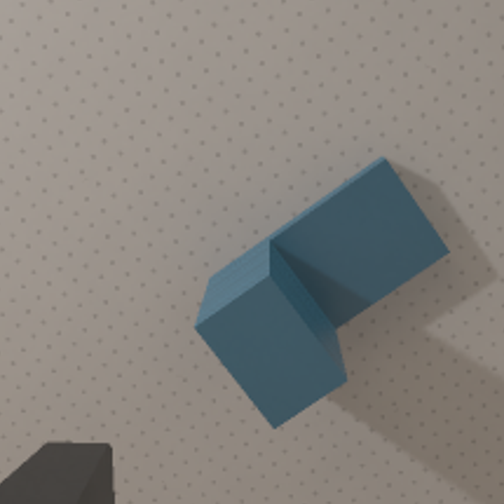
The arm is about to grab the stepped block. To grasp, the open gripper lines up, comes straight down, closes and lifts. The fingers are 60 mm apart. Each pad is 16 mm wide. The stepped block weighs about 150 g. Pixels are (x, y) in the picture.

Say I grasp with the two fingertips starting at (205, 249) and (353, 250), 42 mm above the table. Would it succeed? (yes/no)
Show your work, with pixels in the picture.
Way in: clear.
The fingers overlap it by 29 mm from their tips.
They meet a corner or a slope.
That's too steep for friction to hold.
Answer: no
